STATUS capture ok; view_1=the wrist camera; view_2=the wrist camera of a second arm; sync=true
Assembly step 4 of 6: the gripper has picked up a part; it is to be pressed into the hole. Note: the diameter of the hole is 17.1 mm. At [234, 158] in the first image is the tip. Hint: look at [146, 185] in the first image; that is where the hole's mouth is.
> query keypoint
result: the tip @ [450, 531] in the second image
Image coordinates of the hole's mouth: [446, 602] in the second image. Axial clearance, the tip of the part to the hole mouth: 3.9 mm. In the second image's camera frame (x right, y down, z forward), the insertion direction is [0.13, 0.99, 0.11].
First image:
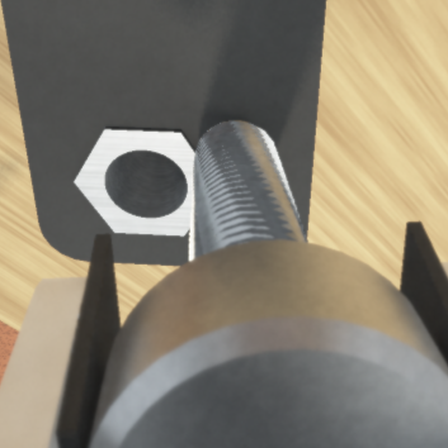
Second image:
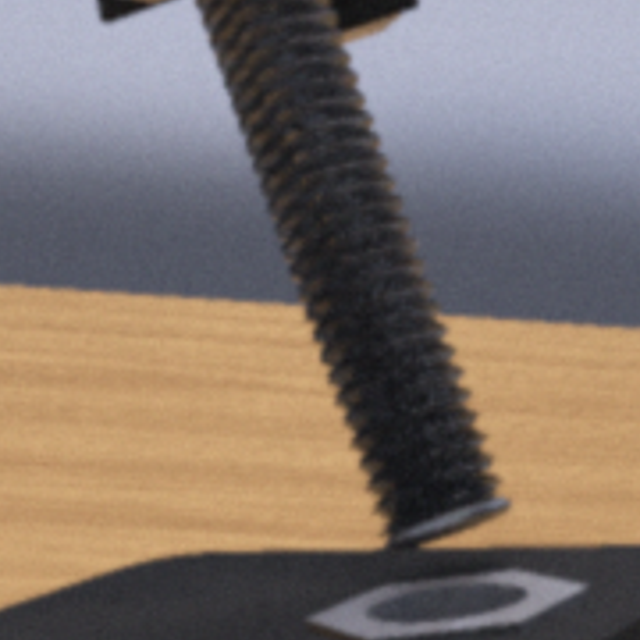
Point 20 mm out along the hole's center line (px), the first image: [129, 248]
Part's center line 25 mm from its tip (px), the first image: [241, 200]
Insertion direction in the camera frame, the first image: [0.07, -0.57, 0.82]
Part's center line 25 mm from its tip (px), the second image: [378, 329]
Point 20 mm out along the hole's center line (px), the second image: [422, 412]
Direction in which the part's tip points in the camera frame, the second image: [0.33, 0.93, -0.15]
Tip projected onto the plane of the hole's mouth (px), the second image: [454, 564]
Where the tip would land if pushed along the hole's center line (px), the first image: [236, 147]

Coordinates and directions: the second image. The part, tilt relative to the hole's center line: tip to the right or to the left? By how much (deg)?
12.1° right

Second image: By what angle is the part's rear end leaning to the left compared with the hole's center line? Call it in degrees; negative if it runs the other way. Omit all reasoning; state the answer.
+12.1

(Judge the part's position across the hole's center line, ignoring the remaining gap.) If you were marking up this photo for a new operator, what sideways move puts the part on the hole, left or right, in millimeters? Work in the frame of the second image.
Left, 1 mm

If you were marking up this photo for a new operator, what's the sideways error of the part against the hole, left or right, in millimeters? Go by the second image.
Right, 1 mm

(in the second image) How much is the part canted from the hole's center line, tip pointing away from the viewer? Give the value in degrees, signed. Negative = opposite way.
-14.6

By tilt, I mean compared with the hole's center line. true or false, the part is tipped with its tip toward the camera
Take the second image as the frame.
true

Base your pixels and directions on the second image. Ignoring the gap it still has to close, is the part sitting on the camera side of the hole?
No

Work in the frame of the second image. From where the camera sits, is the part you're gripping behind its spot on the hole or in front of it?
Behind

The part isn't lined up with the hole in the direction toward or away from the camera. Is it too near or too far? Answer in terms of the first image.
Too near

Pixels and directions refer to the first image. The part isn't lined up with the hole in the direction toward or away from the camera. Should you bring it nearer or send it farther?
Farther
